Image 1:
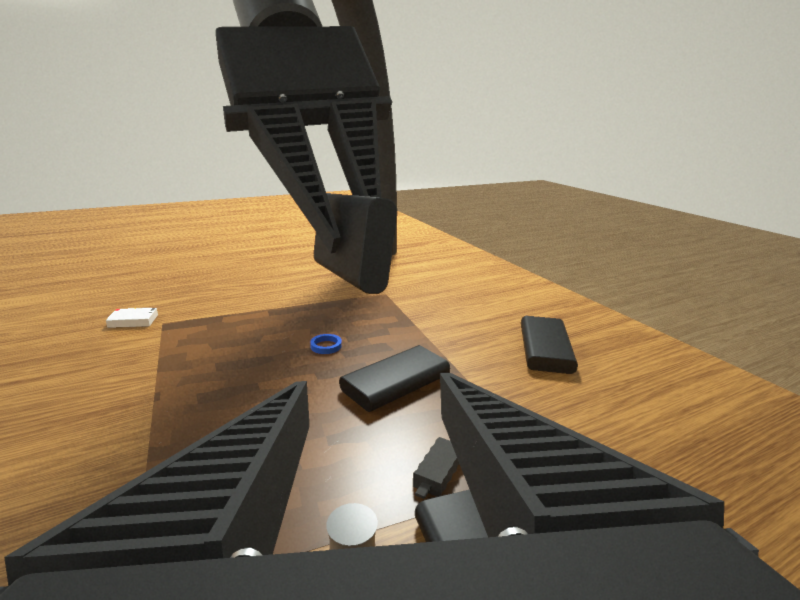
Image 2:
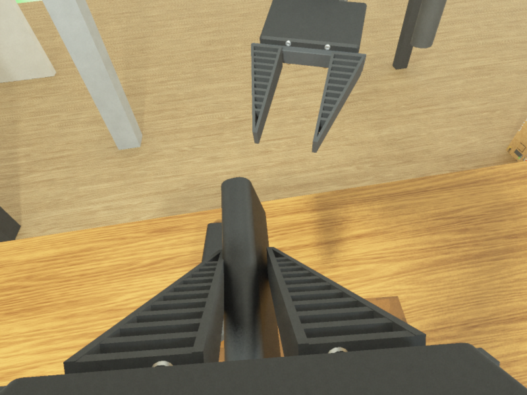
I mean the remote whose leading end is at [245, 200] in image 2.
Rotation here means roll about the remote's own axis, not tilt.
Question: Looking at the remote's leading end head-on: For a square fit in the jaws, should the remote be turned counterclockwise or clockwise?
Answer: Counterclockwise
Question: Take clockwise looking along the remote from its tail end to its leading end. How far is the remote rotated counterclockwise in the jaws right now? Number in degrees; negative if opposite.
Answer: 15
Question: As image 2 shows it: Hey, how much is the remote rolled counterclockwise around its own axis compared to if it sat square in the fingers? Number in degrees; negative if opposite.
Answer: 15
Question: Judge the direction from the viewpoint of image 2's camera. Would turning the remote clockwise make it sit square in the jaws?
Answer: Yes
